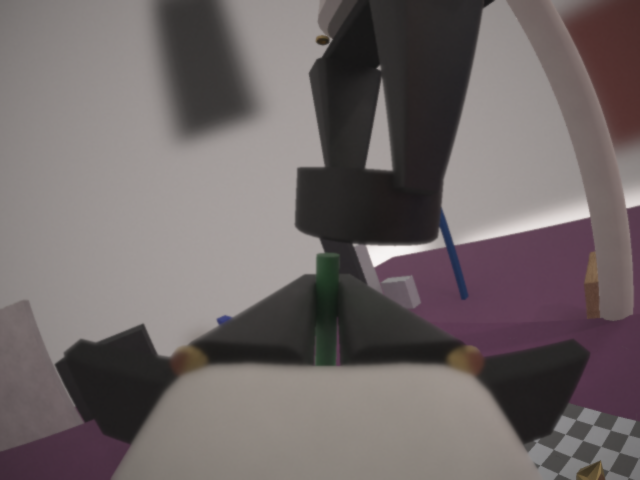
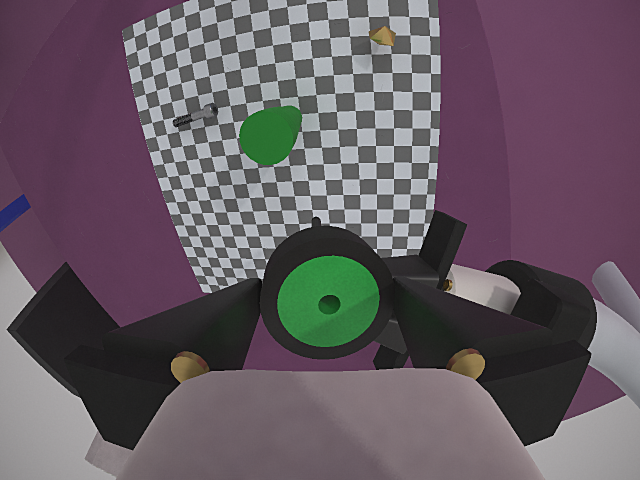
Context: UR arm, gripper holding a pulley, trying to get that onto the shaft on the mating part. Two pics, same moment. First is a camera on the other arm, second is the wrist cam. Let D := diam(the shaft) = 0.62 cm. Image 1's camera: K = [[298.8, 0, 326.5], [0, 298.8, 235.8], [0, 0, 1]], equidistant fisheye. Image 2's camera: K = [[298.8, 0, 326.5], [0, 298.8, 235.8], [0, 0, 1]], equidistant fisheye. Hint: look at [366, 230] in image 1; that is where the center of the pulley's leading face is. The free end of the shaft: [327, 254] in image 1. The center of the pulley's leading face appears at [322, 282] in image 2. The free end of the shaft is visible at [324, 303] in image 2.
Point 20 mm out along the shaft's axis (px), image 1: [329, 178]
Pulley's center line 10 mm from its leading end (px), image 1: [369, 194]
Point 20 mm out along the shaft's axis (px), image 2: [327, 333]
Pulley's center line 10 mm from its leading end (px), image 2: [326, 295]
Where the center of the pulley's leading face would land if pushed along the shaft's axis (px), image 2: [322, 275]
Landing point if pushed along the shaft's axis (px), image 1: [365, 253]
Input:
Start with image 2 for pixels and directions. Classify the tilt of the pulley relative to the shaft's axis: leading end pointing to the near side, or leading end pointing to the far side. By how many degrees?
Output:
Far side, 1°
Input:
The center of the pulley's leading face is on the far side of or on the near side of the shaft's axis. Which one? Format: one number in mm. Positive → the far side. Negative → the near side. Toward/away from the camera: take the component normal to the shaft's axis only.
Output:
-11.1
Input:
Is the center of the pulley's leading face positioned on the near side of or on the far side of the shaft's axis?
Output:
Near side
